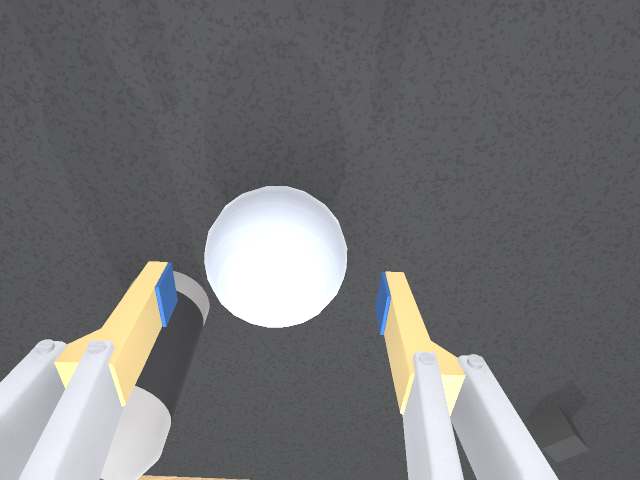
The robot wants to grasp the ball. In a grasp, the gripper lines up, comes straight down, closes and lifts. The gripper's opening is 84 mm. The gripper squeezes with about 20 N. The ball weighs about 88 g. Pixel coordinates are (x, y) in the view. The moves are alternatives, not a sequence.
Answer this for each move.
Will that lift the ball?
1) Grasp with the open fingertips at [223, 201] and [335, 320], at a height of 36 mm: Yes.
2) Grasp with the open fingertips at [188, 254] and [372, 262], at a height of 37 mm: Yes.
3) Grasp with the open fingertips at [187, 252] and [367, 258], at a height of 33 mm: Yes.
